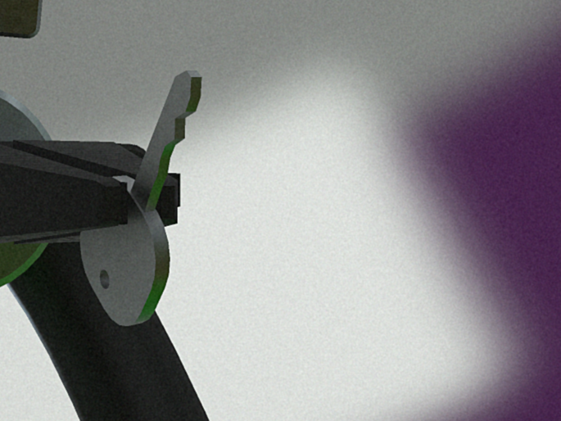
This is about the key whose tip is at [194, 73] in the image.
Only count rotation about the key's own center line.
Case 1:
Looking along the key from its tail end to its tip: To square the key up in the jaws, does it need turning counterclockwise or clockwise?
counterclockwise
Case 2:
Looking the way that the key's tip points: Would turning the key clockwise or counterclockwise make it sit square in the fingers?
counterclockwise
